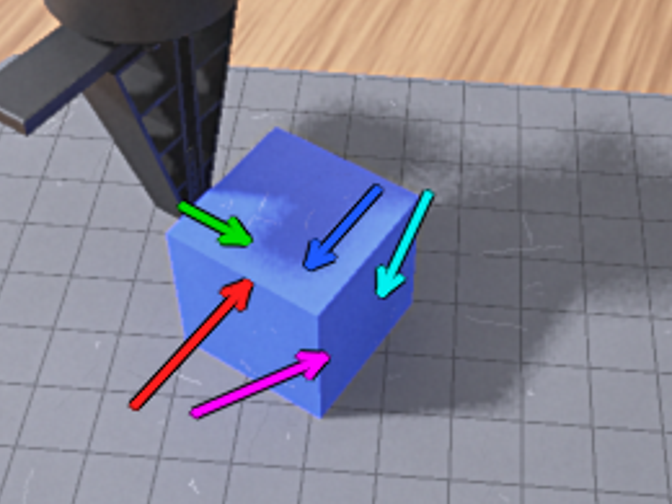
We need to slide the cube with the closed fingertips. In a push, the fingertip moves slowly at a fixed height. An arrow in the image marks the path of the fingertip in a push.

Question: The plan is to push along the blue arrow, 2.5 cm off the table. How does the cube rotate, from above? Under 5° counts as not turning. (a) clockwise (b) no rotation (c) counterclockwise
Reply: b
